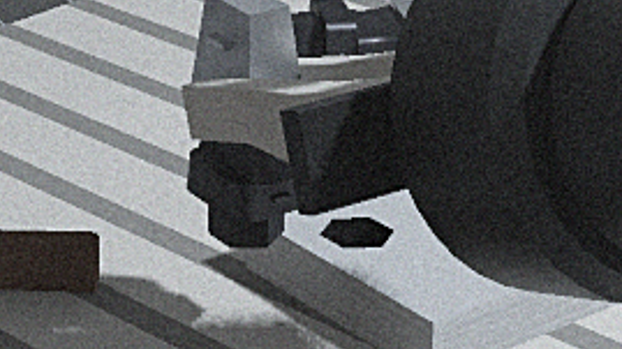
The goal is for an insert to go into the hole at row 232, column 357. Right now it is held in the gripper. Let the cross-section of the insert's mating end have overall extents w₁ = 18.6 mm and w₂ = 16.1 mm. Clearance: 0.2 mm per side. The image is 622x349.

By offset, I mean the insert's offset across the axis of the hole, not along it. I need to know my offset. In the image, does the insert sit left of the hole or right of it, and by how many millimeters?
Left of it, 27.1 mm
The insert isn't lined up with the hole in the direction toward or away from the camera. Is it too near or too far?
Too near
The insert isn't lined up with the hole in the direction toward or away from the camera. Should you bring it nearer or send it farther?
Farther
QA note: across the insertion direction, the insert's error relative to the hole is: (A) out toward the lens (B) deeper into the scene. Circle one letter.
A
